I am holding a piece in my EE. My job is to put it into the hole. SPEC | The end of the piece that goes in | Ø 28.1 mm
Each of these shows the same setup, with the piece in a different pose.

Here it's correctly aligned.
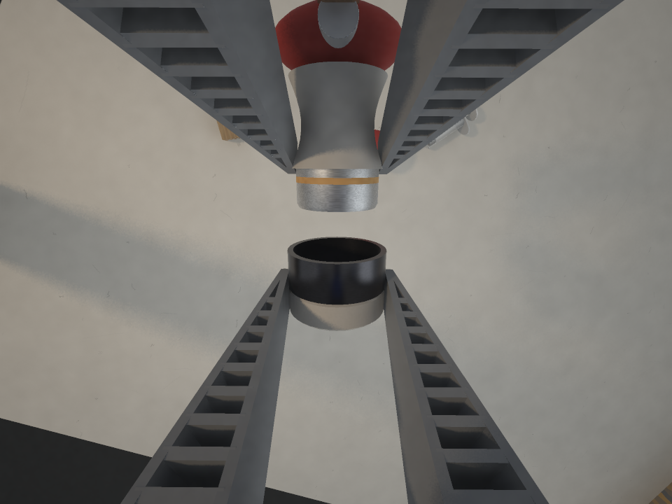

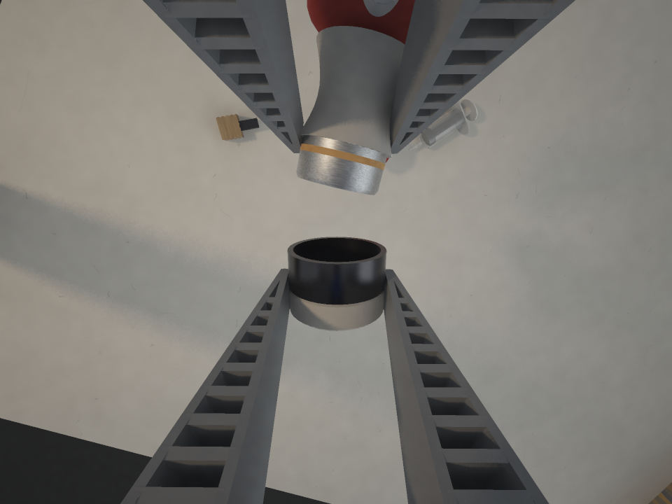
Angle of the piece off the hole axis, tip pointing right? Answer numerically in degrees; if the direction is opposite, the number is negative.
-13
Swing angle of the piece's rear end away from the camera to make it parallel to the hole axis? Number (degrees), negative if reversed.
-1
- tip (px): x=336, y=185

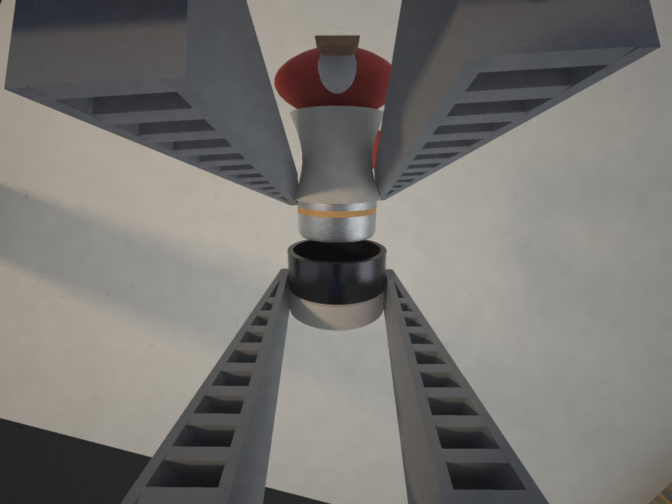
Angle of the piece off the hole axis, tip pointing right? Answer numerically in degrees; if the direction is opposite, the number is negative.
0
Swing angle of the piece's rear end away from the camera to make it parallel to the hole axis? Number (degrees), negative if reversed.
0
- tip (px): x=336, y=233
